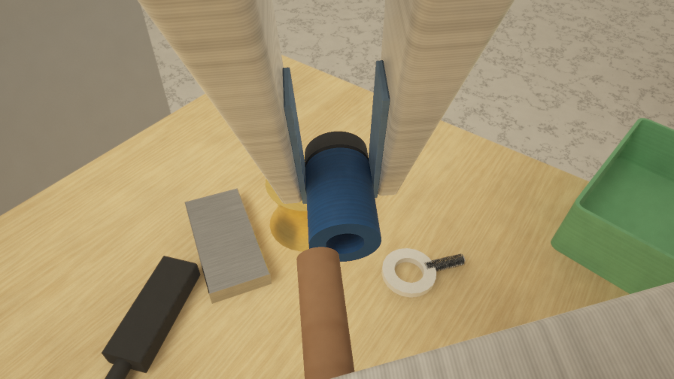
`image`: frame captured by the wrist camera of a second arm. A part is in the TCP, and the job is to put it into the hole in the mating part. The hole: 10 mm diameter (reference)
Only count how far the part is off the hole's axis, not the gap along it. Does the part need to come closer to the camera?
No.
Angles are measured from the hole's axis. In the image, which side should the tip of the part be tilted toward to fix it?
Right
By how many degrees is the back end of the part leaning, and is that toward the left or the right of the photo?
2°, toward the right.
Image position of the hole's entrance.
[345, 243]
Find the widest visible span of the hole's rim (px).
39 px
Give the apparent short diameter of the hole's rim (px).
20 px
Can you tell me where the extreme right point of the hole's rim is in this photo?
[364, 242]
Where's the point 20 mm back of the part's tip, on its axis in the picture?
[326, 346]
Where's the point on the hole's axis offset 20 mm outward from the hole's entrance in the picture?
[353, 319]
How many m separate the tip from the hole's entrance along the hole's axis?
0.0089 m
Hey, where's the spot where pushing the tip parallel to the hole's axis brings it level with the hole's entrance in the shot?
[315, 225]
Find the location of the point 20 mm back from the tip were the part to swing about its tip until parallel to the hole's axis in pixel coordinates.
[323, 346]
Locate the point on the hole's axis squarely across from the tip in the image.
[348, 275]
